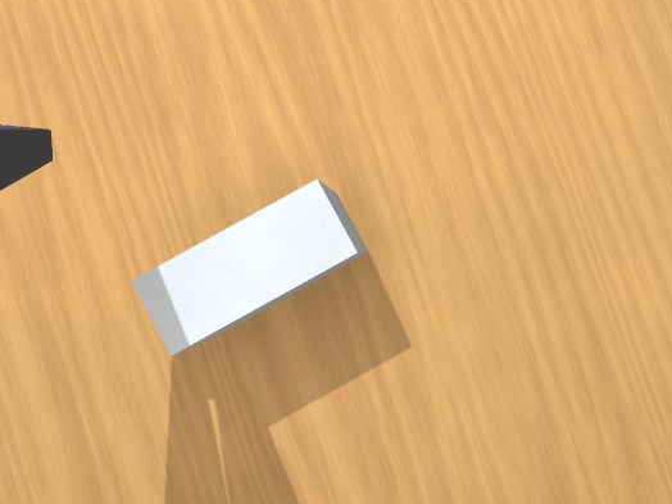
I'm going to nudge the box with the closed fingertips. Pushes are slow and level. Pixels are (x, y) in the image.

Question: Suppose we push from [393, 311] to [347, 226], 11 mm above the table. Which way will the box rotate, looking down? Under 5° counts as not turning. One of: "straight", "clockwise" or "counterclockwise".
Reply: counterclockwise
